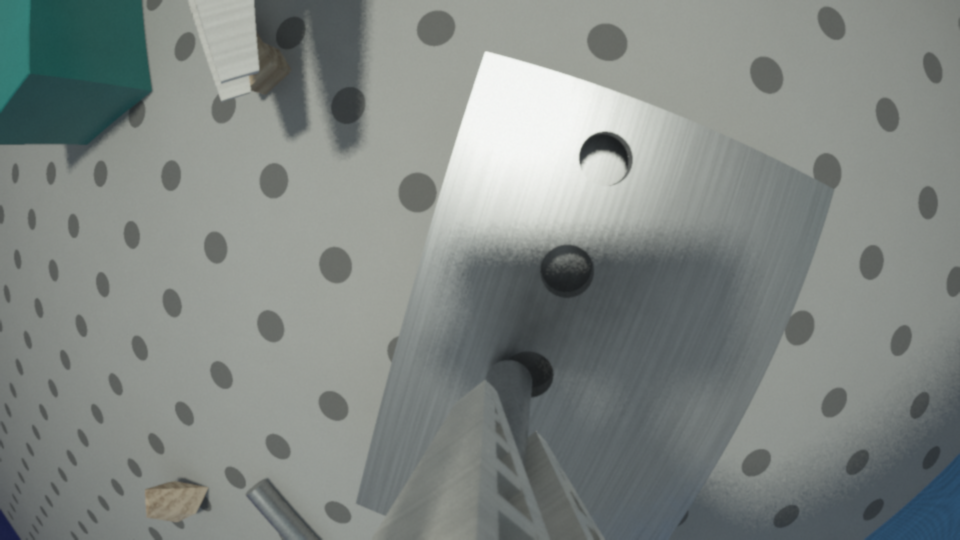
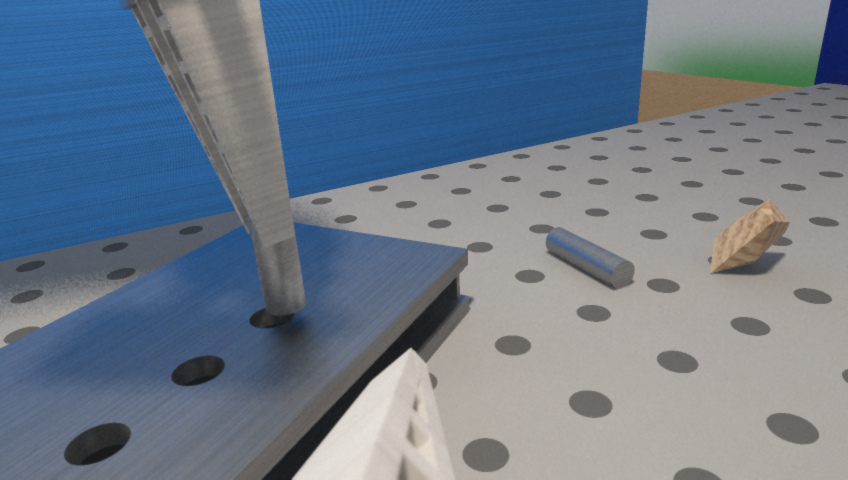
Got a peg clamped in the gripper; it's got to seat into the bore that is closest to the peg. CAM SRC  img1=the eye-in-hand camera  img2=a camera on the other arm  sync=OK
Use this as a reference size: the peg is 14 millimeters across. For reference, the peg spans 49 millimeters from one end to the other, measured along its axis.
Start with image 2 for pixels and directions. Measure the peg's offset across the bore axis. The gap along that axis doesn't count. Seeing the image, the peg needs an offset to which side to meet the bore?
The left
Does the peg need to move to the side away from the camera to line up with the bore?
Yes
